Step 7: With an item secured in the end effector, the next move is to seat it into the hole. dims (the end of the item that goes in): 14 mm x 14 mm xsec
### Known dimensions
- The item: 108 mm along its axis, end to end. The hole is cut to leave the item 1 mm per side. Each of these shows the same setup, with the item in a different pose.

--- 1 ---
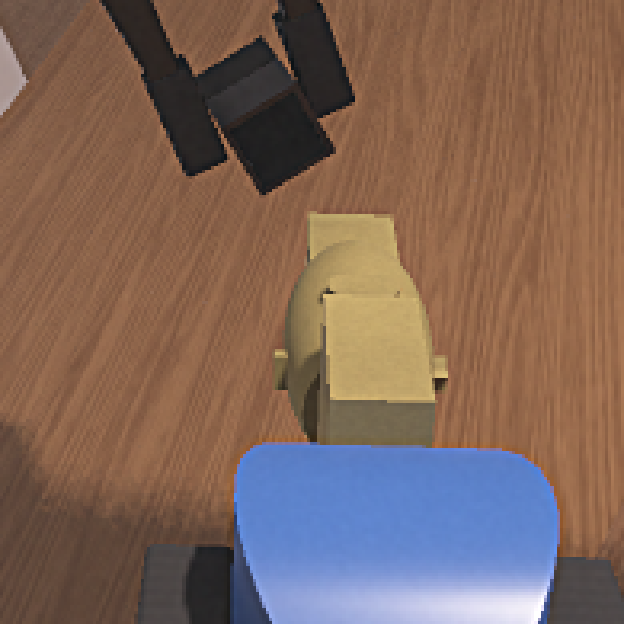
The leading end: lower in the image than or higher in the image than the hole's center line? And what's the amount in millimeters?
Higher, 4.6 mm
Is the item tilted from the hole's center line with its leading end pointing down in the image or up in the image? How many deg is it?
Up, 1°
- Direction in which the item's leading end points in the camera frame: [0.02, -0.40, 0.92]

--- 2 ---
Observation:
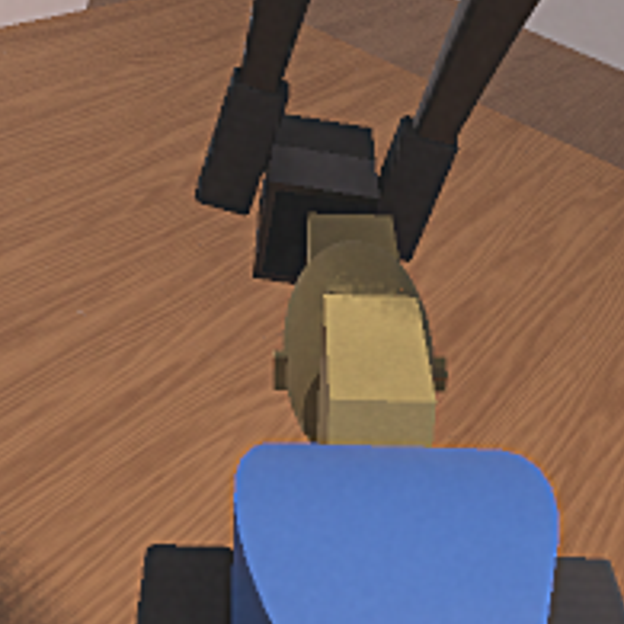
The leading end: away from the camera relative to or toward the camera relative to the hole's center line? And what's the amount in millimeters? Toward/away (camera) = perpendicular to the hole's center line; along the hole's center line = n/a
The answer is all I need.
Away, 1.1 mm
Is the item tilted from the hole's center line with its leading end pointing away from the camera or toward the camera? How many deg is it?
Toward, 1°
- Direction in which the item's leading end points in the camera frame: [0.02, -0.40, 0.92]

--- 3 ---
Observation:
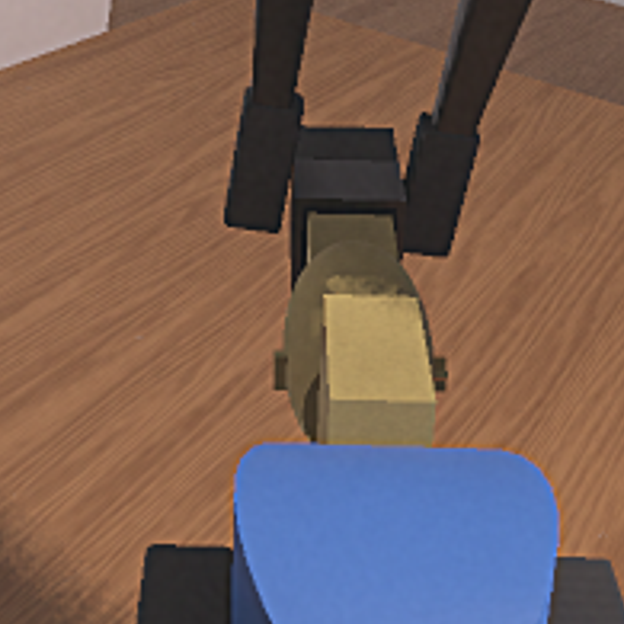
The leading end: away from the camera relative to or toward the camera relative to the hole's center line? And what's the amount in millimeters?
0.0 mm
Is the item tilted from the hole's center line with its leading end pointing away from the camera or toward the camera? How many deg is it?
0°
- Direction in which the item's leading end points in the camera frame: [0.02, -0.40, 0.92]

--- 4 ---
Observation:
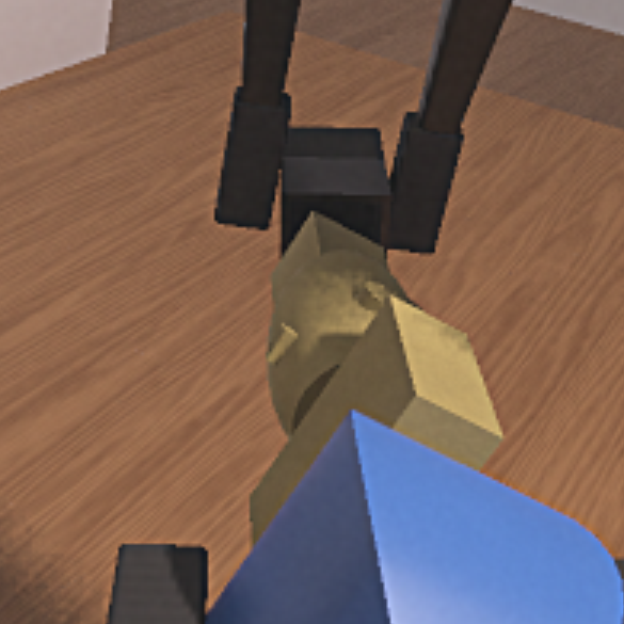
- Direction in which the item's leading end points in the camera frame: [-0.03, -0.38, 0.92]

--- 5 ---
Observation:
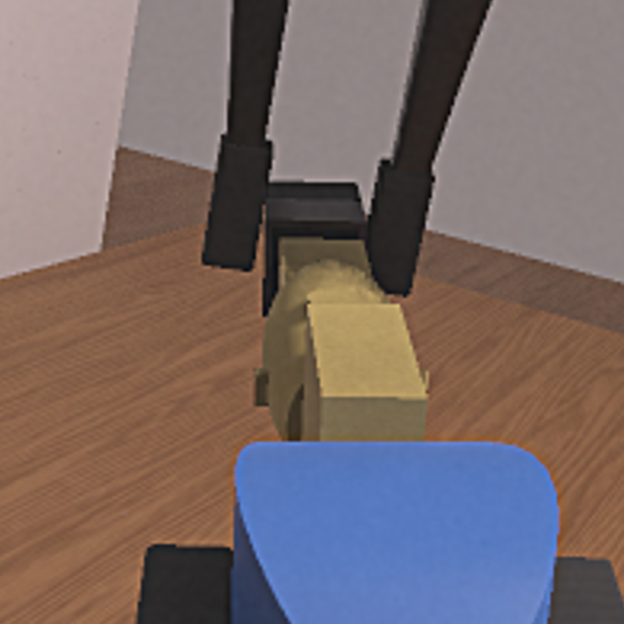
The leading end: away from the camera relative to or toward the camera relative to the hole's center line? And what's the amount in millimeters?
Toward, 4.2 mm
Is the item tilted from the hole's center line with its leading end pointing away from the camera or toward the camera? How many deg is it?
Toward, 9°
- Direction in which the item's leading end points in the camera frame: [-0.03, -0.34, 0.94]

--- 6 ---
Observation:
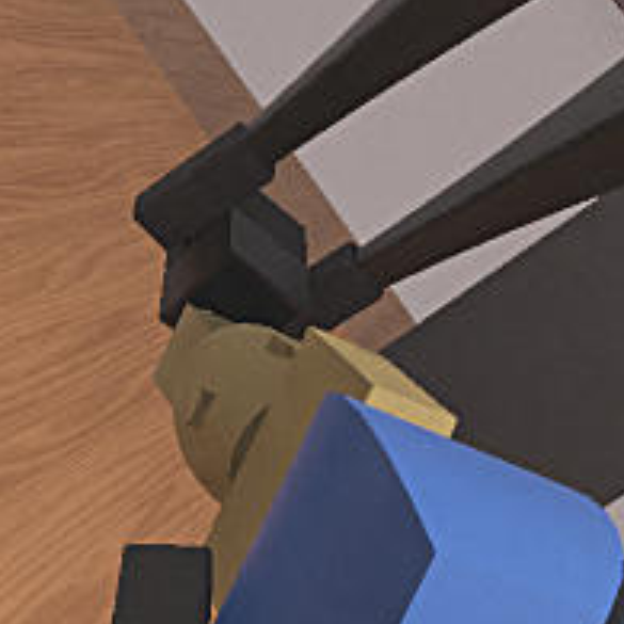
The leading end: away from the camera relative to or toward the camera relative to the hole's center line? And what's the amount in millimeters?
Away, 5.4 mm
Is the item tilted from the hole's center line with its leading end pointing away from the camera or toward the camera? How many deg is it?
Away, 15°
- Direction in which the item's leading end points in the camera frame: [-0.27, -0.17, 0.95]
